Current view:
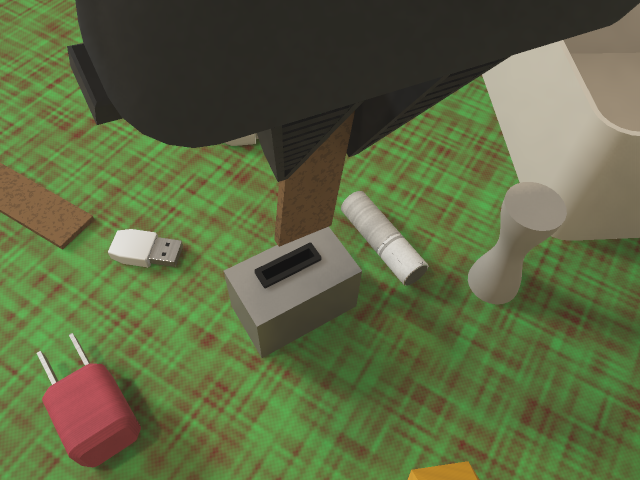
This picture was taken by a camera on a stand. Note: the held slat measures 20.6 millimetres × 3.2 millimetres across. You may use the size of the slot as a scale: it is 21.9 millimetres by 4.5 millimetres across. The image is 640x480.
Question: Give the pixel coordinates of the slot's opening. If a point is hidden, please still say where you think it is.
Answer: (288,263)
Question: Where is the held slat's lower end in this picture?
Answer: (303,232)
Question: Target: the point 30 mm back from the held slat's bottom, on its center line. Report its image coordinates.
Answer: (312,169)
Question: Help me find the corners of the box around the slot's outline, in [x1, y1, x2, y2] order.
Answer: [261, 247, 314, 280]
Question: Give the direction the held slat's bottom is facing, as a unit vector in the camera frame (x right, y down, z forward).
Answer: [-0.13, 0.62, 0.77]
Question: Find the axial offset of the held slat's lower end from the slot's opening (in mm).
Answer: 35.1 mm
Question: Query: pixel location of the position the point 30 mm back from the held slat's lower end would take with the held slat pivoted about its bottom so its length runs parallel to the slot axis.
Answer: (303,174)
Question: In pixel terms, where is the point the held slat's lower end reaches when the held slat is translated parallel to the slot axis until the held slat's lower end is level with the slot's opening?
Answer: (303,284)
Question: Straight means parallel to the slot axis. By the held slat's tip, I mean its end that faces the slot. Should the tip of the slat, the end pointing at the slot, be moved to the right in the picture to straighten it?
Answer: Yes
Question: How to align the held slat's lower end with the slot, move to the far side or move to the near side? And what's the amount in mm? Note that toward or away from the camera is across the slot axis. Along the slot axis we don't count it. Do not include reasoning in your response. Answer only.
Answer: Far side, 9.6 mm
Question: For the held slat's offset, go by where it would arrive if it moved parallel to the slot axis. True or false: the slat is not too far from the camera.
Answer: True
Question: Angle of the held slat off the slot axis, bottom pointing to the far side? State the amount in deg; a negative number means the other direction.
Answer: -4
